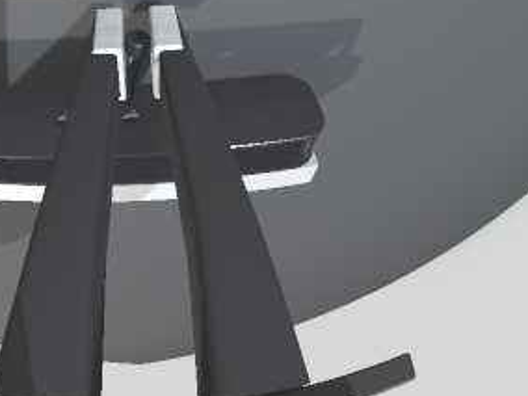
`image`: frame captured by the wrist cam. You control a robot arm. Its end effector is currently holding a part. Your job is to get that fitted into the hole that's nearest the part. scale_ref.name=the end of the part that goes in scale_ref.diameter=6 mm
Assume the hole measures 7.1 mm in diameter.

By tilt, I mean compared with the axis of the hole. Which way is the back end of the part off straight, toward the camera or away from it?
Toward the camera, by 3°.
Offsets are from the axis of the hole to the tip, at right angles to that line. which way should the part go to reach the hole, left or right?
right
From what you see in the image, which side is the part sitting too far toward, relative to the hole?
The left
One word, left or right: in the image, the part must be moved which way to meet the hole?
right
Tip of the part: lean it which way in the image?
Right
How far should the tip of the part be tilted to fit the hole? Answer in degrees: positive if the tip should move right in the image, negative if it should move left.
+10°
